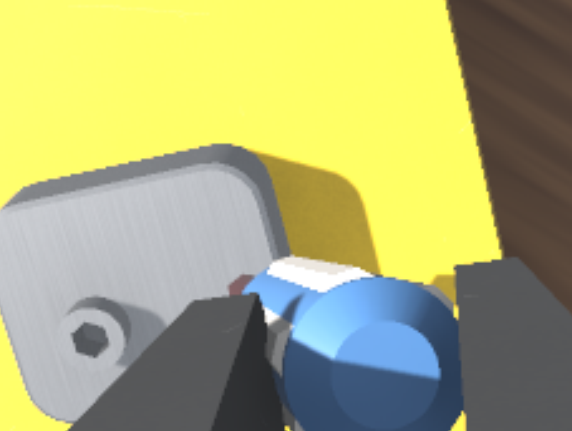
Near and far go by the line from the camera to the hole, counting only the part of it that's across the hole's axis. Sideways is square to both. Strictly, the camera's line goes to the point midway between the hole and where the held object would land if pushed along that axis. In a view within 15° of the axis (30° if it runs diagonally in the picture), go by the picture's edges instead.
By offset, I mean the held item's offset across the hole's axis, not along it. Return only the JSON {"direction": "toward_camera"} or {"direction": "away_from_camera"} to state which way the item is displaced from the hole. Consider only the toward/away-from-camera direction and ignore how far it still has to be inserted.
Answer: {"direction": "toward_camera"}
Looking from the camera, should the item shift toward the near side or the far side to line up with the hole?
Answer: Far side
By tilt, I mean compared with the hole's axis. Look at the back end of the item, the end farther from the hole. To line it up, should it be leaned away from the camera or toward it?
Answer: Away
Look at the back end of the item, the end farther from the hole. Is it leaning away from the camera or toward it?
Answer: Toward it
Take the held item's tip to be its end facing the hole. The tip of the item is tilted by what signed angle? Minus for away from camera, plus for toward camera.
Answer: -18.3°
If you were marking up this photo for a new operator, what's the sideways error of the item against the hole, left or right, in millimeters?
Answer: Right, 20 mm
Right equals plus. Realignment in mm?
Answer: -20 mm
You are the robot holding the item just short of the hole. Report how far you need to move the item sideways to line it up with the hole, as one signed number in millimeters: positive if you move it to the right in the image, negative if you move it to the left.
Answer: -20 mm
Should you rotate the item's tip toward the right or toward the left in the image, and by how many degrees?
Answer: Toward the right, 2.1°
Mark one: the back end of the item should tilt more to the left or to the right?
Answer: left
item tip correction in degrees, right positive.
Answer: 2.1
